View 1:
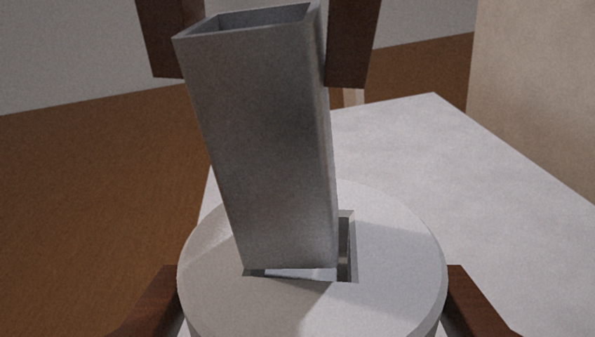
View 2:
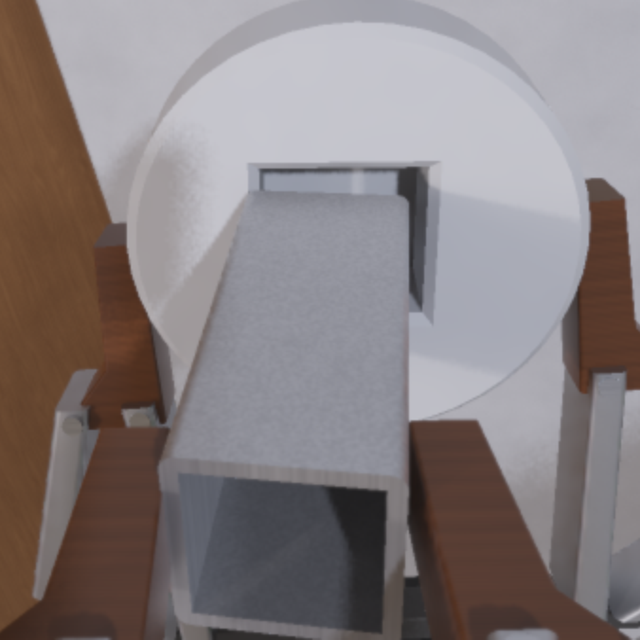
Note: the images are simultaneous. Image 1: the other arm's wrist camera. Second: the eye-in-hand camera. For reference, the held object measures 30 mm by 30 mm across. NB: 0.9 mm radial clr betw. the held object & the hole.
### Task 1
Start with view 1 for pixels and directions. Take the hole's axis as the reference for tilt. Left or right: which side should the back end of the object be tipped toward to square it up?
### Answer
Right

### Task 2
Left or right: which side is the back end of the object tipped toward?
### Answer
Left

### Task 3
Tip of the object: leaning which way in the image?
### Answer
Right

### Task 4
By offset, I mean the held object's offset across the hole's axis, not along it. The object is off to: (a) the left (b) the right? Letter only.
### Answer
a

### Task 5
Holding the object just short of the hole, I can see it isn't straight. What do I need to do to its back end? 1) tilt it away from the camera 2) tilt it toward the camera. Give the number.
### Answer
1

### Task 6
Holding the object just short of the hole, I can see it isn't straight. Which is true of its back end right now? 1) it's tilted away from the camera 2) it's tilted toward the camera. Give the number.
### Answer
2

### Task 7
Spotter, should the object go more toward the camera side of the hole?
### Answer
No
